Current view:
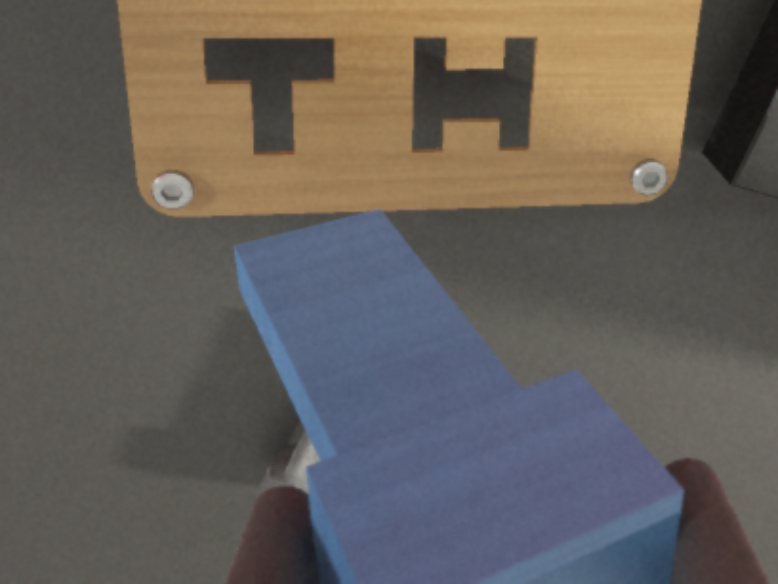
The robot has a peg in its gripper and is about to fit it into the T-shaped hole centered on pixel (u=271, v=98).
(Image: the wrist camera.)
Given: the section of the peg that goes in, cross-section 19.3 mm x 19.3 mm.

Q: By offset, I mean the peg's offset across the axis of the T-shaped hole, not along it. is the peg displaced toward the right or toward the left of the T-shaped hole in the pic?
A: toward the right

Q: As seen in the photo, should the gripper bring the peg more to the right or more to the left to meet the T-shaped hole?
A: It should bring it more to the left.

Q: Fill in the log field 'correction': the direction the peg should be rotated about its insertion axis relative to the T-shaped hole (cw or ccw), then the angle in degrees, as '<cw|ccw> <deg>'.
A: cw 3

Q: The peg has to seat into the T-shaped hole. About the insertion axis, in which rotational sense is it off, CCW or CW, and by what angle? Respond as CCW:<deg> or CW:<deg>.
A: CCW:3

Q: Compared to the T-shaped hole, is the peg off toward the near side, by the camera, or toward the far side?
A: Toward the far side, 12.4 mm.

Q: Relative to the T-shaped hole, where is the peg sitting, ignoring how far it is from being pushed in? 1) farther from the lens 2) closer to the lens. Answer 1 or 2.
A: 1

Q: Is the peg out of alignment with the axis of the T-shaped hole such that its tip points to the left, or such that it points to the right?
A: Left

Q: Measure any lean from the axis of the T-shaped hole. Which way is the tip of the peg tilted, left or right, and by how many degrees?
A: Left, 19 degrees

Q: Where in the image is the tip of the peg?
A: (315, 288)

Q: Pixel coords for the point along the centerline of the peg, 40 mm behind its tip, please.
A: (443, 505)

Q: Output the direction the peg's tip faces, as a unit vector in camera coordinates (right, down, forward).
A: [-0.46, -0.41, 0.79]

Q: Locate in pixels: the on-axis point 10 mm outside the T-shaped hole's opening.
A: (268, 122)

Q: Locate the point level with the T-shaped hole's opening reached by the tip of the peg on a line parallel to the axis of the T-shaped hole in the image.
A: (317, 171)
